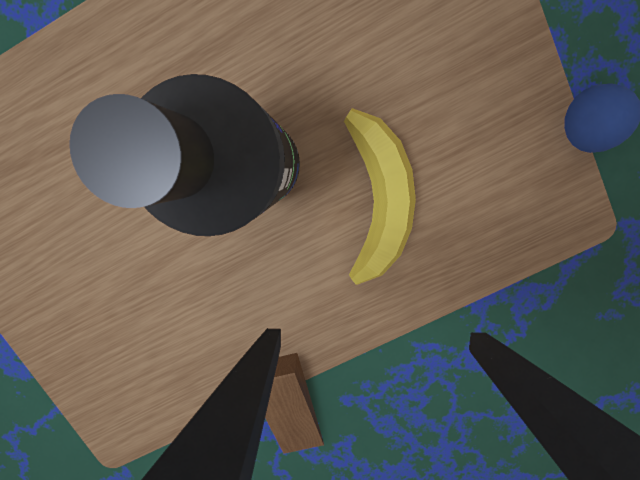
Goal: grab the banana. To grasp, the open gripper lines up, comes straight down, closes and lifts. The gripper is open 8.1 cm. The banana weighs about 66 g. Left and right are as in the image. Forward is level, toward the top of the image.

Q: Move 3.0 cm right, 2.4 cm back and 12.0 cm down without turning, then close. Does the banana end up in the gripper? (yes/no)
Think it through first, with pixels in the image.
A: Open fingertips: (337, 292) and (440, 294)
Their height above the table: 1.7 cm
Way in: clear.
Between the pads: nothing. They close 0.8 cm short of it.
Answer: no
